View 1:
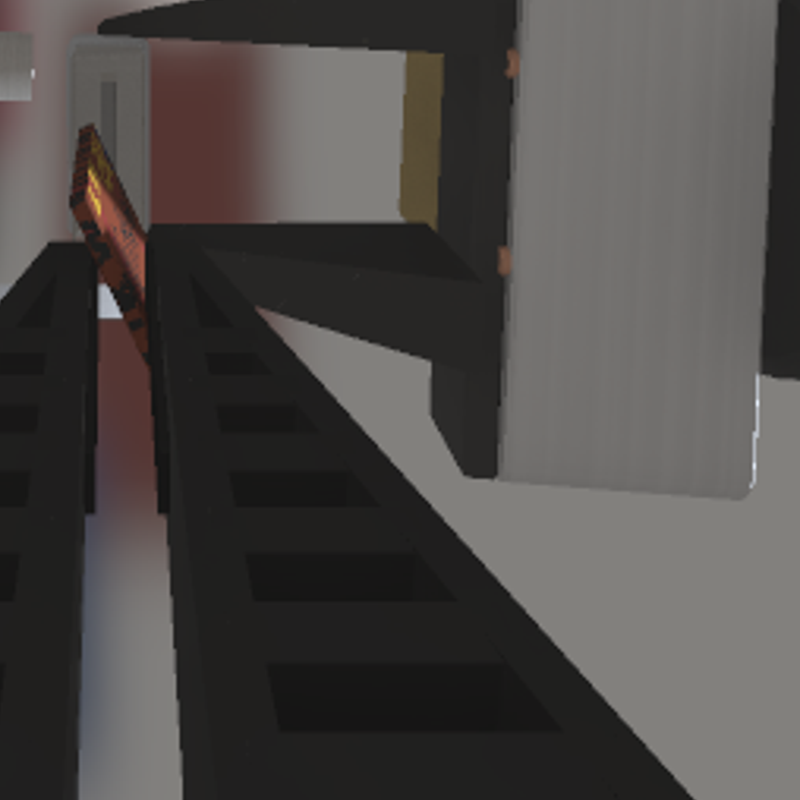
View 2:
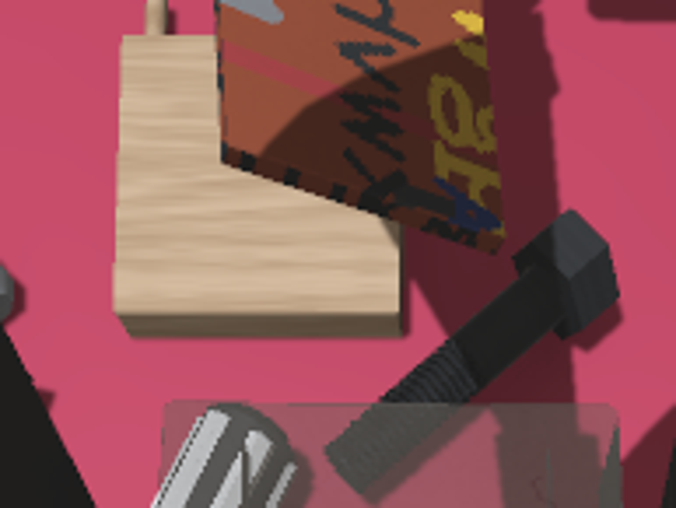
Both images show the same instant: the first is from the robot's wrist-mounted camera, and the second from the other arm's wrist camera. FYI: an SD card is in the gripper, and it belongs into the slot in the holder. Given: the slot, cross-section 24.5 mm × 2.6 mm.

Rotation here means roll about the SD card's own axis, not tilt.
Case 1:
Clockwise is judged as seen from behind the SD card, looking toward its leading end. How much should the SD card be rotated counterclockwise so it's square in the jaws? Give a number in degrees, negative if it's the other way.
-25
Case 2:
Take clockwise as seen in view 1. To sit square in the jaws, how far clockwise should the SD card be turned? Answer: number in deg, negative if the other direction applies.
25
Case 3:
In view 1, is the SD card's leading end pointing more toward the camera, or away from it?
Away
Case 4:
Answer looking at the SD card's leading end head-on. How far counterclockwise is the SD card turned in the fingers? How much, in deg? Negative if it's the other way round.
-25
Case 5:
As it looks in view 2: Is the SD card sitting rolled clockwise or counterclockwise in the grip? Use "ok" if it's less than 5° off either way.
Clockwise
